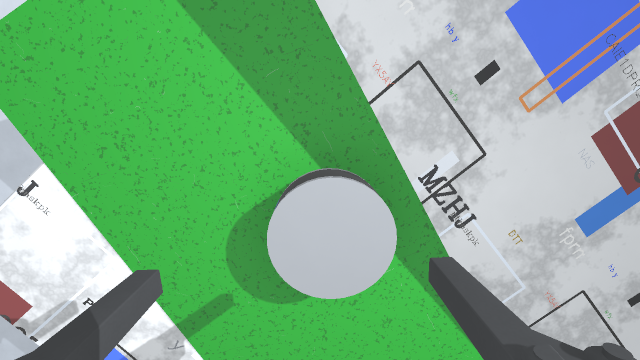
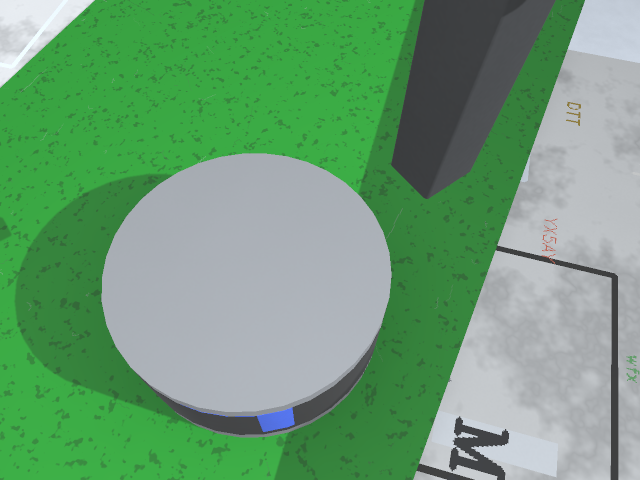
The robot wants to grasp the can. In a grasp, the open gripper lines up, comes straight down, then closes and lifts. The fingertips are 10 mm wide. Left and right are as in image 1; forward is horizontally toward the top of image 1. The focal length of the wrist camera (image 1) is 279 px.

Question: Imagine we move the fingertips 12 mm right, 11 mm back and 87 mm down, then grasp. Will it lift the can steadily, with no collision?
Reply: Yes.

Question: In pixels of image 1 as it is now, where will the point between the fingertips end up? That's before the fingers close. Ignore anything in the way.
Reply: (321, 221)

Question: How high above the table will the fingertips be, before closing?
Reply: 21 mm

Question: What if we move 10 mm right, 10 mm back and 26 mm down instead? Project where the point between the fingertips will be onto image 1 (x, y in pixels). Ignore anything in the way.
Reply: (320, 264)

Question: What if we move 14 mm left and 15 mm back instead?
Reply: (260, 309)

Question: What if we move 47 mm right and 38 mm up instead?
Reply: (467, 354)
